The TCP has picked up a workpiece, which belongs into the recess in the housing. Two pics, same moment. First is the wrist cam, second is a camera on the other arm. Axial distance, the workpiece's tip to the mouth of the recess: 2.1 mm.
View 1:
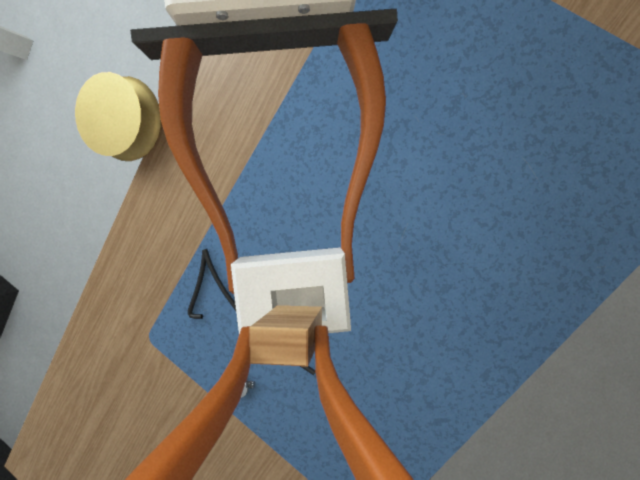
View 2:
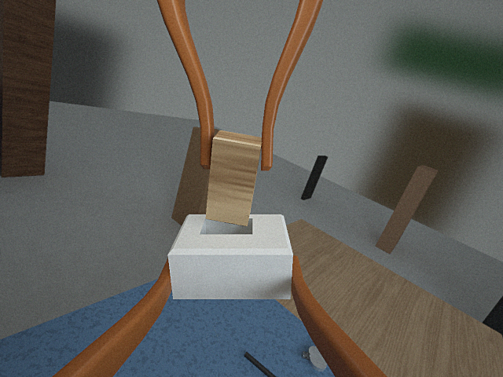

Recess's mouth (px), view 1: [298, 305]
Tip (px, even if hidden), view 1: [299, 319]
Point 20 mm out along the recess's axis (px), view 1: [297, 320]
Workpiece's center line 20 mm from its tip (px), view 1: [290, 331]
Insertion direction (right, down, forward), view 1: [-0.03, -0.10, 0.99]
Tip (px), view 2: [228, 216]
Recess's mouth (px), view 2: [227, 226]
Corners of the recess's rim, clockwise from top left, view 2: [205, 218], [252, 218], [252, 234], [199, 234]
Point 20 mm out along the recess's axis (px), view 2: [226, 185]
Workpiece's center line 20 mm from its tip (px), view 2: [233, 179]
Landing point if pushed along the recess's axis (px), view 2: [228, 220]
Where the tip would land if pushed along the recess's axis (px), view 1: [299, 318]
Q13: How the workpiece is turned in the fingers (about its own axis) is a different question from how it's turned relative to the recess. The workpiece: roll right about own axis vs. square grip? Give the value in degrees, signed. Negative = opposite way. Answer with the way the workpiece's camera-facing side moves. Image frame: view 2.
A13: 0
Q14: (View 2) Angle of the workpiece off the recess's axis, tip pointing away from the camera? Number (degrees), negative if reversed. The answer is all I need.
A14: 7
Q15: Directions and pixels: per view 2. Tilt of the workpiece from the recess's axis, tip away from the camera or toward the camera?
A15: Away
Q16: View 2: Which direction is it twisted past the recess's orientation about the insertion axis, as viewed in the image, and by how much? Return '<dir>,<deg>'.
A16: clockwise,5
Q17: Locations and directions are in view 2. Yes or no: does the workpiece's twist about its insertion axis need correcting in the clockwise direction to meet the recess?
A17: No
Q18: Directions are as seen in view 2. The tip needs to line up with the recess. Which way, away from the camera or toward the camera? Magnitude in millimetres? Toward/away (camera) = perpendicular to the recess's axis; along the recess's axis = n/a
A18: Toward, 5.6 mm
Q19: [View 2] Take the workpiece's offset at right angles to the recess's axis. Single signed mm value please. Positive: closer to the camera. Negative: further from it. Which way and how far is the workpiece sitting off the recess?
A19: -5.6
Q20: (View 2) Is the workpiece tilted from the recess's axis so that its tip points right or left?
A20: Left
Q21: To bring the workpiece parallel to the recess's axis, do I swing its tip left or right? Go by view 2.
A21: Right
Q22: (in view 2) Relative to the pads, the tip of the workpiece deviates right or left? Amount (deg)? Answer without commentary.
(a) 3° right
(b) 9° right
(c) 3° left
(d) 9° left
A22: d
